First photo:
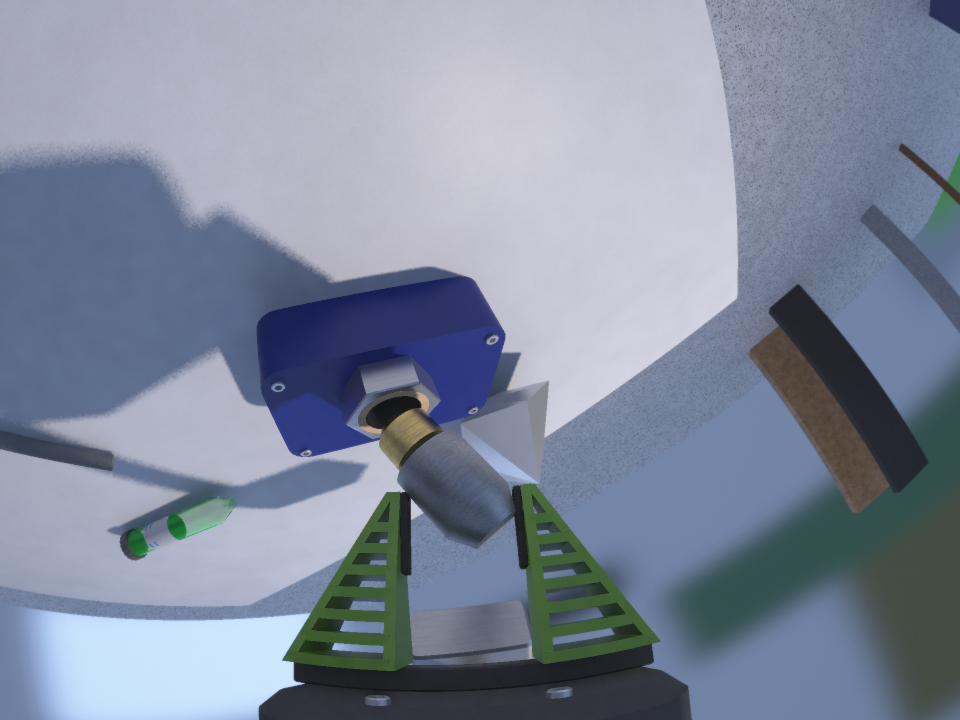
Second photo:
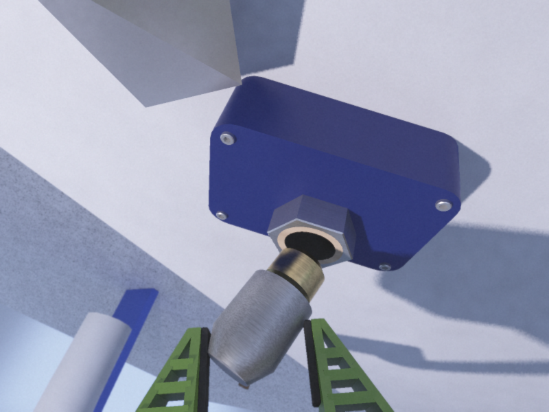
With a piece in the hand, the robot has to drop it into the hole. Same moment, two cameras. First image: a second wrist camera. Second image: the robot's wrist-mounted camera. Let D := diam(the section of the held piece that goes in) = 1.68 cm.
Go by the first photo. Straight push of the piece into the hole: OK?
No. Tilt the piece's rear end 20° left, pivoting on its tip. Move the piece 1.6 mm away from the camera. Then slide it straight in.
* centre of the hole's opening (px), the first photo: (393, 413)
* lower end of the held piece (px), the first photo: (397, 424)
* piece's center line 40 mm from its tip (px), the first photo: (494, 528)
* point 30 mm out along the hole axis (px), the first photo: (427, 506)
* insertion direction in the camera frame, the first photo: [-0.38, -0.76, 0.53]
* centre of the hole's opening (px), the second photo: (309, 246)
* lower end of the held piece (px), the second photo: (306, 261)
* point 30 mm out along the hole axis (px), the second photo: (288, 335)
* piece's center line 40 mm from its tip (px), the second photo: (228, 367)
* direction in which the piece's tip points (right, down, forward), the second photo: [0.57, -0.65, 0.50]
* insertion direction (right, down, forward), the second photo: [0.25, -0.77, 0.58]
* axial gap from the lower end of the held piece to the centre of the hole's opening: 4.7 mm
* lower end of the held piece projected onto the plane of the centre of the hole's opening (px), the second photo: (309, 249)
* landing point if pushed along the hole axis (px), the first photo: (393, 410)

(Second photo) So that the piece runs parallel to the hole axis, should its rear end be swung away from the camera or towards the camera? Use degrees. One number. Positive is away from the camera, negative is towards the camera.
0
